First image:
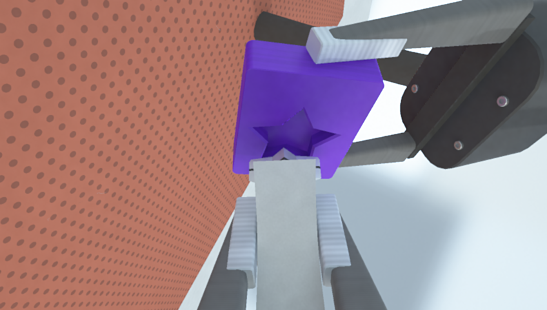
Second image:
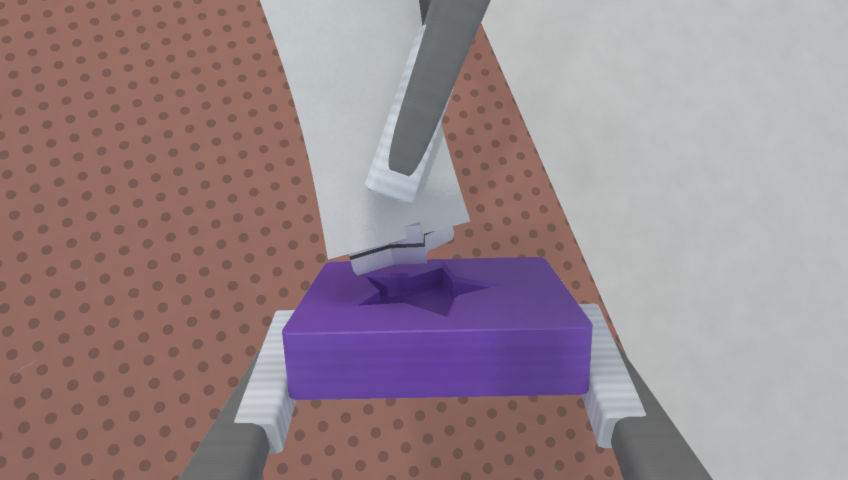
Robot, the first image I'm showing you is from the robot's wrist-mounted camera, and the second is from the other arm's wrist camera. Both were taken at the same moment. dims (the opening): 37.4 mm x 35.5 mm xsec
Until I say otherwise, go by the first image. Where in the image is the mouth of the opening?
(292,140)
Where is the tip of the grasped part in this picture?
(284,162)
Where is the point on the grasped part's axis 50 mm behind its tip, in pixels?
(289,284)
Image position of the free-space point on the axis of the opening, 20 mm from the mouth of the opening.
(295,179)
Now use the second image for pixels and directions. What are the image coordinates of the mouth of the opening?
(420,286)
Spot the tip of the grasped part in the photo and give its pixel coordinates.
(399,253)
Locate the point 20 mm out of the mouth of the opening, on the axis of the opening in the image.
(418,211)
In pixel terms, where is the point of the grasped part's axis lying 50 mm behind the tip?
(351,58)
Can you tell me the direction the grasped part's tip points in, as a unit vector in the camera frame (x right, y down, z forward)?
[0.21, 0.94, 0.27]
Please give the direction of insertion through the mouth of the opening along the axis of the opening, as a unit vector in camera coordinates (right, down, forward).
[0.03, 0.97, 0.26]
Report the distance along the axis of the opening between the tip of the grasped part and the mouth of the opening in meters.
0.0081 m
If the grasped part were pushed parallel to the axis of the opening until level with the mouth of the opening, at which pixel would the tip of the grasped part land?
(400,282)
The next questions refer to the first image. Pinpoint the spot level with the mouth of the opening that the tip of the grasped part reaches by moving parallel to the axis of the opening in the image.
(283,147)
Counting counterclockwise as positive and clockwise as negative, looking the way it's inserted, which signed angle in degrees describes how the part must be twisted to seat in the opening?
-12.7°
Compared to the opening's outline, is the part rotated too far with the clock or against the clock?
against
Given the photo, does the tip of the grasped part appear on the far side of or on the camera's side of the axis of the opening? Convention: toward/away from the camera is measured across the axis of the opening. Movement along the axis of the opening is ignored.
Far side
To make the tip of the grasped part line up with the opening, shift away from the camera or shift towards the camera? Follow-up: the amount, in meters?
Towards, 0.0045 m
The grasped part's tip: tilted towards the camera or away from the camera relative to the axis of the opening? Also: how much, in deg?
Towards, 10.6 degrees
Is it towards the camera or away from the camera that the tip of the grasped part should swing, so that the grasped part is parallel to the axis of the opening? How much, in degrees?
Away, 10.6 degrees
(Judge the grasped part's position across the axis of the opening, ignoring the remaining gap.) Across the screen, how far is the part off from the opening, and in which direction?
4.3 mm to the left
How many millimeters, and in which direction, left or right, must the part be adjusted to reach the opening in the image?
4.3 mm, right
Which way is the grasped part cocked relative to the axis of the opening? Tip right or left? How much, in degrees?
Right, 1.8 degrees
